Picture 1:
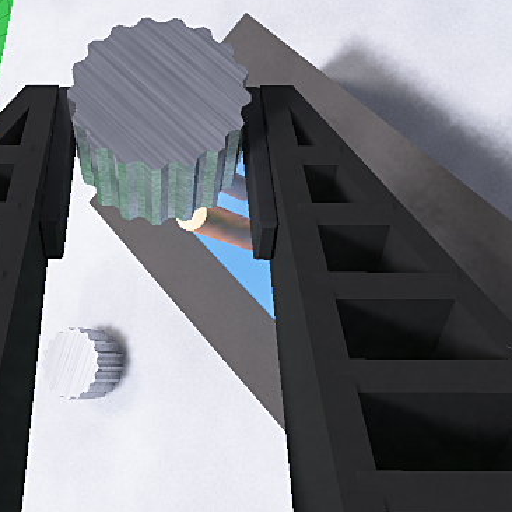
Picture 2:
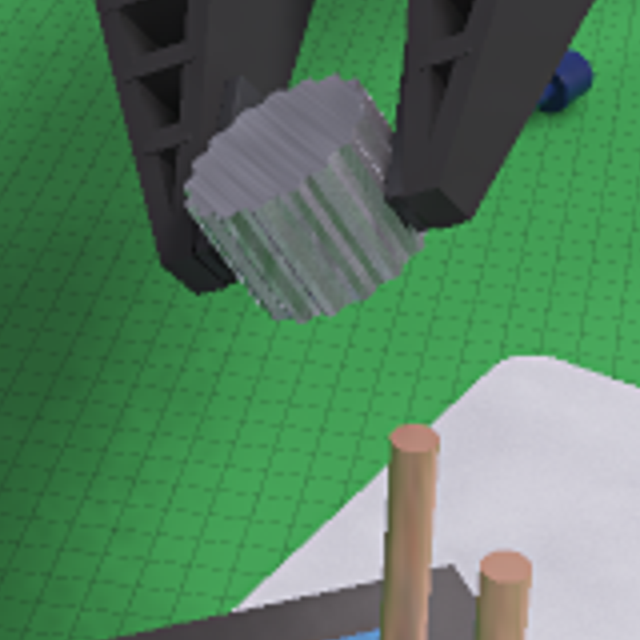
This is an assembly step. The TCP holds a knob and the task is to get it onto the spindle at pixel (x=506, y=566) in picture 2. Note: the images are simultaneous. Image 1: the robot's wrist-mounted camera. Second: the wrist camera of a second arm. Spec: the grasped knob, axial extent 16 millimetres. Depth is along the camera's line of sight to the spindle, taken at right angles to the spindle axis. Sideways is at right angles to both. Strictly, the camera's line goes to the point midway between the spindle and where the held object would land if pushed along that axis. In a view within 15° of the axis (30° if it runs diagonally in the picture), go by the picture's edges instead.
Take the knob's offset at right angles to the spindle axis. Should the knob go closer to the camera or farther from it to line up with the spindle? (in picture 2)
Closer
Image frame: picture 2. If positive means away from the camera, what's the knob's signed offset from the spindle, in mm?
+22.3 mm
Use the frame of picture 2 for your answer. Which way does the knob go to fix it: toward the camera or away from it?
Toward the camera, 22.3 mm.
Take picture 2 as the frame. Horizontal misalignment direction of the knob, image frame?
left
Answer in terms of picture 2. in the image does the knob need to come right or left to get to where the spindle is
right
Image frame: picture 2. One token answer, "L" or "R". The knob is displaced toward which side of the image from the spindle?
L
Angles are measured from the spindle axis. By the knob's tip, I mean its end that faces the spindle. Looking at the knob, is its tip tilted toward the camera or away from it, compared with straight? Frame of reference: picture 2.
away
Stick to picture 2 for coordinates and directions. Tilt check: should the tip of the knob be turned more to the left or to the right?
left
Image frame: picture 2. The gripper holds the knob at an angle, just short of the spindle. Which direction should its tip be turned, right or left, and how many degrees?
Left, 31.9 degrees
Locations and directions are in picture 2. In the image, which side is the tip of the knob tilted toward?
Right
